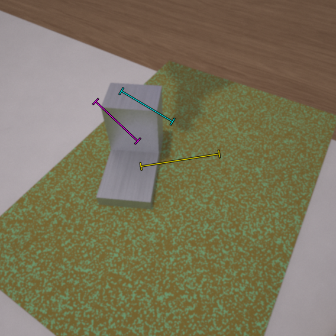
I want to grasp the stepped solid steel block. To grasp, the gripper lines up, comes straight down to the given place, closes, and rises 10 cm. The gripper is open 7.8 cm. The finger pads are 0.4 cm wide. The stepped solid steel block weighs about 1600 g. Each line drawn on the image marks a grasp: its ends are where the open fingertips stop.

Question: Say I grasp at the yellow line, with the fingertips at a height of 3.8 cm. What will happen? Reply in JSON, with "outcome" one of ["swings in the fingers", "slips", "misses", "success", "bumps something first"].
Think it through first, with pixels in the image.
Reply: Open fingertips: [140, 166] and [219, 153]
Way in: clear.
Between the pads: nothing. They close 2.4 cm short of it.
Answer: {"outcome": "misses"}
